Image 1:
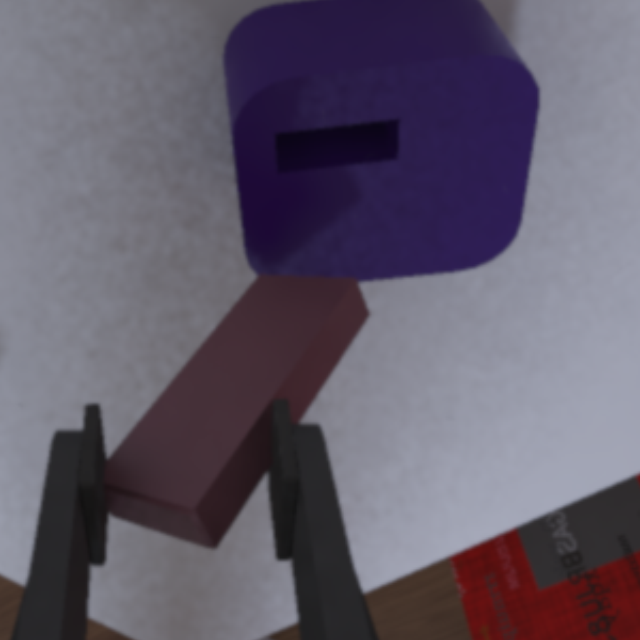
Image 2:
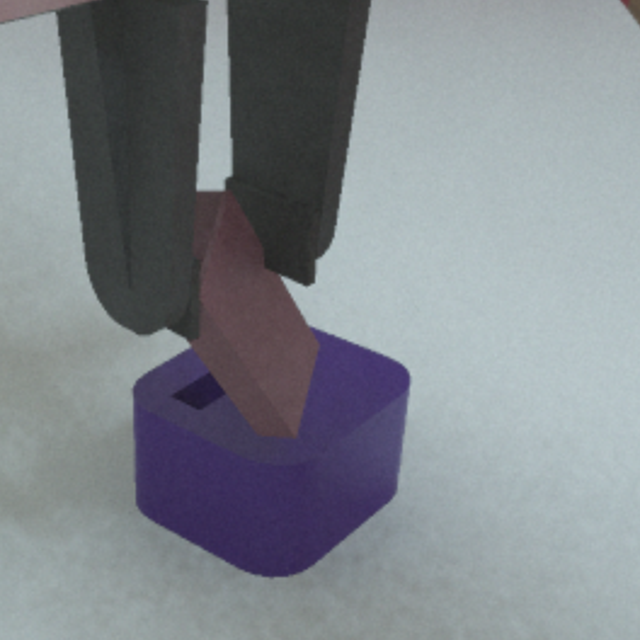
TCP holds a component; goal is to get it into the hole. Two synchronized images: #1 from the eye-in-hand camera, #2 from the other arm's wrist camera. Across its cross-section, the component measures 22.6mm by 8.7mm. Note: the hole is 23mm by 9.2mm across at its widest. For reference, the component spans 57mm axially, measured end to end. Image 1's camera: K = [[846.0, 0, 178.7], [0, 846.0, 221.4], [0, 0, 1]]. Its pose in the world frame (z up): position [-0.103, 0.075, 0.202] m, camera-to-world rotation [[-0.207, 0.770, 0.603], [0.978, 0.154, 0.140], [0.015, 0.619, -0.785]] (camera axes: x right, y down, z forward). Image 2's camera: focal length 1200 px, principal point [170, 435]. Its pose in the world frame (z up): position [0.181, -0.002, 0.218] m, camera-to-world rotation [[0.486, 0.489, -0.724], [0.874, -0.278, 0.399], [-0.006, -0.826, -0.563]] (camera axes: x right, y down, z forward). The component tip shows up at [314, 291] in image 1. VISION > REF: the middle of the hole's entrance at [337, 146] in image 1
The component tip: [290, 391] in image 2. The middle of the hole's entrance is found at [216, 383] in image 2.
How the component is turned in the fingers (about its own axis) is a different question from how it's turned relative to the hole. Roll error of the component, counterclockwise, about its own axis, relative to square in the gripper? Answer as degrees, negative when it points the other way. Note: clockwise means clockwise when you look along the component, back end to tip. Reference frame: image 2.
27

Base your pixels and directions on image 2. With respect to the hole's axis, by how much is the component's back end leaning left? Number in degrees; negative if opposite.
20

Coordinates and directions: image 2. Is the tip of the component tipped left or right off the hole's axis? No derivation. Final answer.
right

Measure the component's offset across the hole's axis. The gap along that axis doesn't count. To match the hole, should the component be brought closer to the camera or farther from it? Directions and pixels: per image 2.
Farther

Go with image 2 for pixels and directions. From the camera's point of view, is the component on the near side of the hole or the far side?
The near side.

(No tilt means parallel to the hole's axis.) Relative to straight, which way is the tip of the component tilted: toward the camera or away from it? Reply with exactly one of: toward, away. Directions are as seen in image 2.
away

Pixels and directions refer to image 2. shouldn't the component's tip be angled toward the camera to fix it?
yes

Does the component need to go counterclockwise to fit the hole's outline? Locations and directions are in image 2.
No
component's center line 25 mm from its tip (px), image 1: [250, 377]
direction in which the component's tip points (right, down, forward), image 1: [0.55, -0.57, 0.61]
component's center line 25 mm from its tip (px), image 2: [251, 332]
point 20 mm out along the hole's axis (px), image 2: [218, 308]
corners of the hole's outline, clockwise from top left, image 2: [169, 396], [232, 357], [262, 370], [200, 410]
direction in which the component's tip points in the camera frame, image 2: [0.39, 0.44, 0.81]
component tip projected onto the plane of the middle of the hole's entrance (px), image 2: [287, 435]
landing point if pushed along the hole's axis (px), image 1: [306, 253]
